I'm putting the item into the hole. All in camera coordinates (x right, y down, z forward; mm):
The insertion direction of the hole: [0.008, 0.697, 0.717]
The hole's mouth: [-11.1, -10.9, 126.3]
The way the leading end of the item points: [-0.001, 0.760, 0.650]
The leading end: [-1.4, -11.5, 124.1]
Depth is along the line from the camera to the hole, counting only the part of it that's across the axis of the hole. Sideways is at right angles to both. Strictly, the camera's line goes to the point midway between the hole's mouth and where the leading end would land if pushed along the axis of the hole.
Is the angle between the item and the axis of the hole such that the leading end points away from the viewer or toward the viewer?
toward

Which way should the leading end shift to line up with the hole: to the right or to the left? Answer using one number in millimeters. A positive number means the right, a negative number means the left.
-9.7

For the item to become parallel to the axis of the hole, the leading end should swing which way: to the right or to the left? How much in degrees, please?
right, 1°
